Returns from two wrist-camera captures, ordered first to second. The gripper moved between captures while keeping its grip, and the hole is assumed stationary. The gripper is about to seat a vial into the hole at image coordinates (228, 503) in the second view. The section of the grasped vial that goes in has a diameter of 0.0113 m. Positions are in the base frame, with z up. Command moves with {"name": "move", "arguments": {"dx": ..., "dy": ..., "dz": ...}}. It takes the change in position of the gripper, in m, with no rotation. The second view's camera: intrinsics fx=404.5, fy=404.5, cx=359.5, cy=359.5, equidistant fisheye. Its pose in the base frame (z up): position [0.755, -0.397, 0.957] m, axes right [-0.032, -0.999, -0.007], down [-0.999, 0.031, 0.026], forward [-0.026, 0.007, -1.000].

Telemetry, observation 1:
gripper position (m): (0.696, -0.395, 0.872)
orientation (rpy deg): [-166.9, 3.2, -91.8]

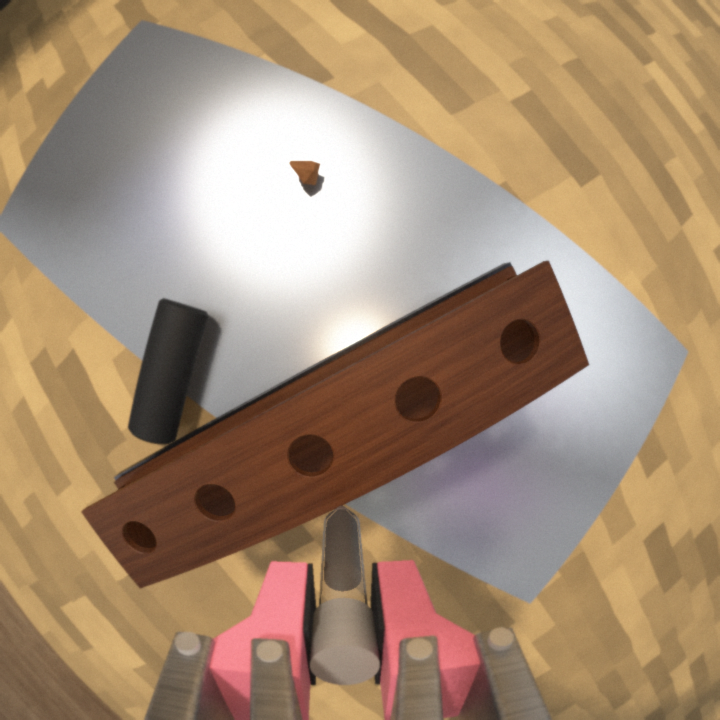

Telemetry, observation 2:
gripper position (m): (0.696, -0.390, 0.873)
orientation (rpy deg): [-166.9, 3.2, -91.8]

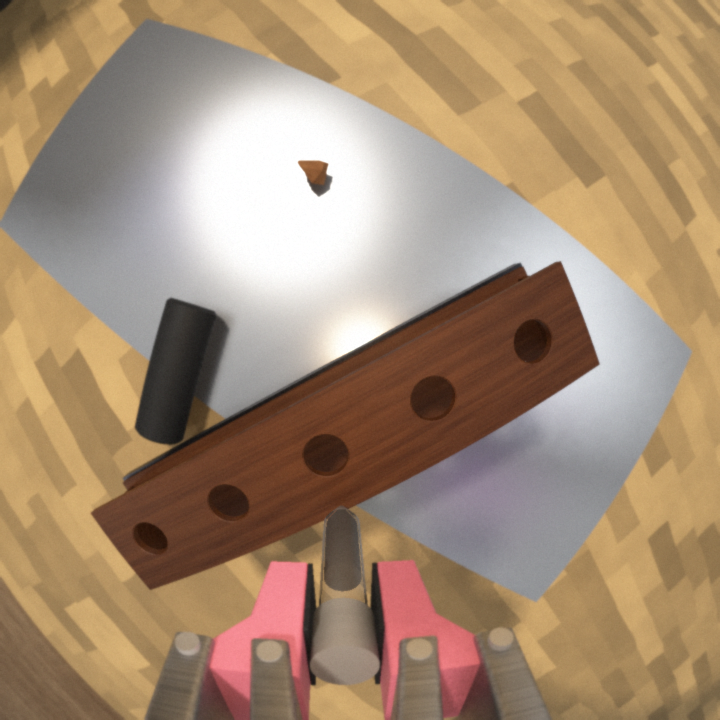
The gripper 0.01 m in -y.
{"name": "move", "arguments": {"dx": 0.000, "dy": -0.010, "dz": 0.000}}
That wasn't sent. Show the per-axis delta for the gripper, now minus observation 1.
(0.000, 0.005, 0.001)
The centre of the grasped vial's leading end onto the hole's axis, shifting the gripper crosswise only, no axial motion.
{"name": "move", "arguments": {"dx": 0.001, "dy": 0.039, "dz": 0.003}}
